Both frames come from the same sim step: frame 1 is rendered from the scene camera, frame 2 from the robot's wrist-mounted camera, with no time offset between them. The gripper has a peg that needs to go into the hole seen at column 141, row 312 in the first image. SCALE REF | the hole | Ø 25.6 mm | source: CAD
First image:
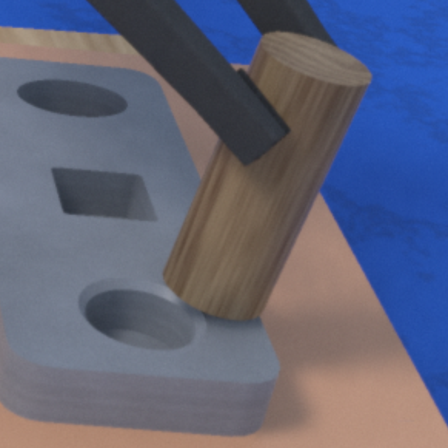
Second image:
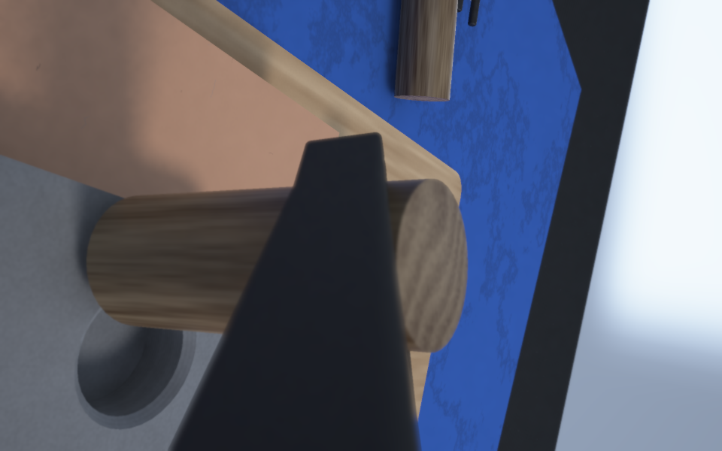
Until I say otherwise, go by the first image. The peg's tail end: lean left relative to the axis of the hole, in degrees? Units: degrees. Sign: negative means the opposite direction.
-7

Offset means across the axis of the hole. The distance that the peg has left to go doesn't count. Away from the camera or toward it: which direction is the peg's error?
Away from the camera.

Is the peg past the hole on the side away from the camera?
Yes

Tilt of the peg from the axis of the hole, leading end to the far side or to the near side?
Near side

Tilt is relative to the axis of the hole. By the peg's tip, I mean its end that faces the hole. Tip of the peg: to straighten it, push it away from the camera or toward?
Away
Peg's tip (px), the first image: (213, 289)
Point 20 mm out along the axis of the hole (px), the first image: (161, 238)
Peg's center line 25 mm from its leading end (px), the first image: (253, 198)
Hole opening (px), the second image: (141, 354)
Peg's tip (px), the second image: (142, 260)
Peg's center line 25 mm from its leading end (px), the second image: (244, 262)
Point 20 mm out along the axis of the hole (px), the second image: (214, 378)
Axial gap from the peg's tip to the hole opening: 3 mm
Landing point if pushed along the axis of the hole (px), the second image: (133, 258)
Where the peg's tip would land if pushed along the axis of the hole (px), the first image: (210, 299)

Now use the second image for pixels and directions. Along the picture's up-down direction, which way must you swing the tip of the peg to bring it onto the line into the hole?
Upward

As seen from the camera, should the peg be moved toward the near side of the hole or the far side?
far

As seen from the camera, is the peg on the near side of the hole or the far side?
near

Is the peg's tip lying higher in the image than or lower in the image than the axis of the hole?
Higher

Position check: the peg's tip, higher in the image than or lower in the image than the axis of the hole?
Higher
